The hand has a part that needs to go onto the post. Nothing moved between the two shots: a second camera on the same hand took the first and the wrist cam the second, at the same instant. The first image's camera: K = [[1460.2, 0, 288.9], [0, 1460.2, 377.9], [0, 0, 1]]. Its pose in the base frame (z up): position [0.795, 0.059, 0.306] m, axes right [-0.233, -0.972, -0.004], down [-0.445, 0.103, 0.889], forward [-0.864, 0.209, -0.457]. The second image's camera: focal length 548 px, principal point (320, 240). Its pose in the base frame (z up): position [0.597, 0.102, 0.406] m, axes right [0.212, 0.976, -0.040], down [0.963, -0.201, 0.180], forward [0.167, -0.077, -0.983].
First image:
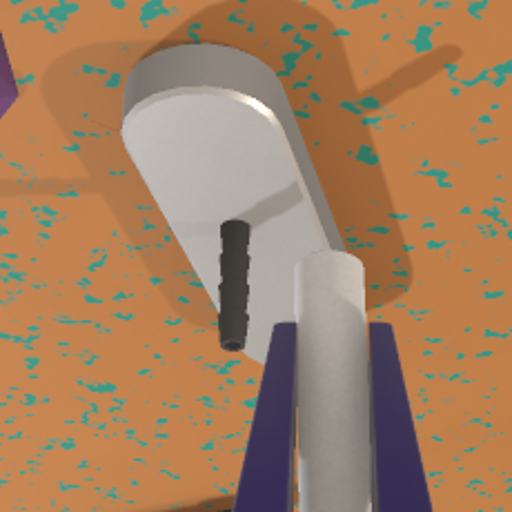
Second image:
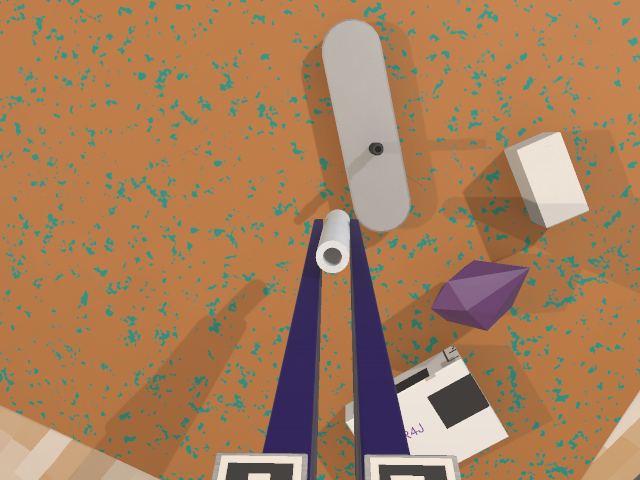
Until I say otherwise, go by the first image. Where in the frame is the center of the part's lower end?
(329, 268)

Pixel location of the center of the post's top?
(232, 345)

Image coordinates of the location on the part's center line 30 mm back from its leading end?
(335, 463)

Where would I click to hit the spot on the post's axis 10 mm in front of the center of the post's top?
(231, 403)

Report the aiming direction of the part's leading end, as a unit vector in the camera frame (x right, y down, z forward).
[-0.01, -0.87, 0.49]

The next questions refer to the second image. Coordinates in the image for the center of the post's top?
(378, 149)

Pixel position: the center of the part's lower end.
(337, 221)

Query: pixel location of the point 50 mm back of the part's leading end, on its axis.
(332, 253)

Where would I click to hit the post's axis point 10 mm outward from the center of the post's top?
(379, 149)

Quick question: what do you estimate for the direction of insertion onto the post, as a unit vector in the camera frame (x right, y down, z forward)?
[0.04, -0.18, 0.98]

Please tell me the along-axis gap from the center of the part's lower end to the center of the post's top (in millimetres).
2.7 mm

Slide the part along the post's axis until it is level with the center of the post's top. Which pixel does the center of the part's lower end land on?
(337, 220)

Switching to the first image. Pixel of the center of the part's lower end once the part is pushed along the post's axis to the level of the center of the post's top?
(328, 251)

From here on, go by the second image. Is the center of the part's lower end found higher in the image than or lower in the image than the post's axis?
lower

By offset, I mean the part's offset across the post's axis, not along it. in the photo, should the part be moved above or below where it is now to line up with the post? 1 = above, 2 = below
1

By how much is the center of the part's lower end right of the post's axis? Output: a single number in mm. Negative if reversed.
-14.9

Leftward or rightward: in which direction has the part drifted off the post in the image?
Leftward

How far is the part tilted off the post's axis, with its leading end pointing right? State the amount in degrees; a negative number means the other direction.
+1

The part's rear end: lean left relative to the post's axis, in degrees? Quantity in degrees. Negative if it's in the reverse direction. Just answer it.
+1

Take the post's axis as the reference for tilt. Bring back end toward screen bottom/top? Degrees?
Toward screen top, 2°

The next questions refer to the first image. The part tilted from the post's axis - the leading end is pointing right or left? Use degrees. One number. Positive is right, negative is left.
-1
